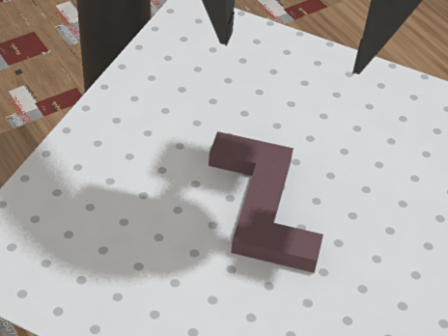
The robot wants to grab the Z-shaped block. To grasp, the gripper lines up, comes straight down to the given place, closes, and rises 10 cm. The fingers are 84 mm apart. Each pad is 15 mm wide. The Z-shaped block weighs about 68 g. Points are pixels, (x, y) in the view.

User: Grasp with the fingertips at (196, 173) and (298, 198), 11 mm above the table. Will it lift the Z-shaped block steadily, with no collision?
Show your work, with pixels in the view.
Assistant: Way in: clear.
The fingers overlap it by 5 mm from their tips.
Width at the pads: 25 mm
Once gripped, the pads press on it head-on.
Weight: about 68 g
Center of mass: (263, 198), 6 mm horizontally from the middle of where it's gripped
The pads can hold that.
Answer: Yes.
